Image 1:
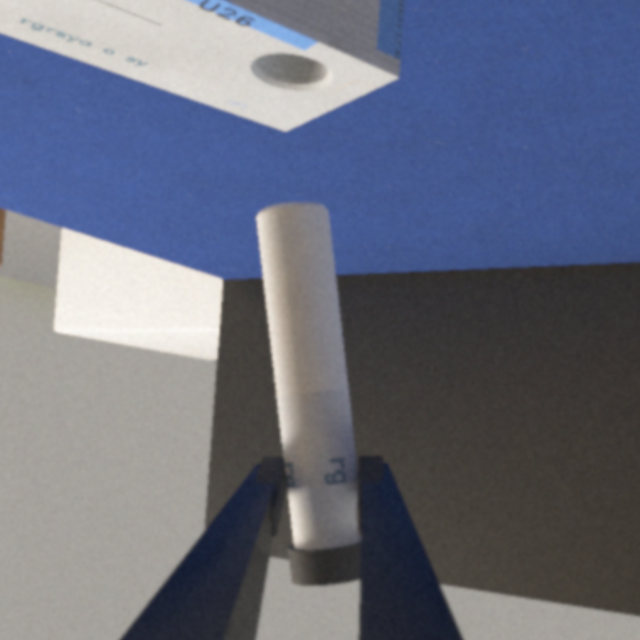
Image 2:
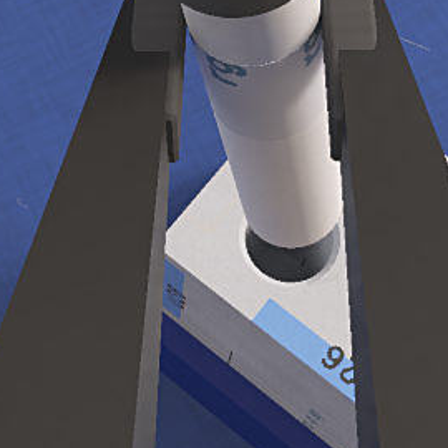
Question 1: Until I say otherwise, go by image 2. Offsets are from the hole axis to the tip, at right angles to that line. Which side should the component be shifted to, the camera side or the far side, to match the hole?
The far side, 5.3 mm.

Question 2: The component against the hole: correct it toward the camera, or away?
away

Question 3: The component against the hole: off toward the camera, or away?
toward the camera

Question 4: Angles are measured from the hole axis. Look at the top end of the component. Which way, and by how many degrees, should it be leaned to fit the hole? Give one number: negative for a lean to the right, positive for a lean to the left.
-11°

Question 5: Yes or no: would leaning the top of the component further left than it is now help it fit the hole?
no

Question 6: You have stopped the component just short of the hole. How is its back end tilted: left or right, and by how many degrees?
Left, 11°

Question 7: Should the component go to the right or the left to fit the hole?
It should go to the right.

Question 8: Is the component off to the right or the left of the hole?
It's off to the left.
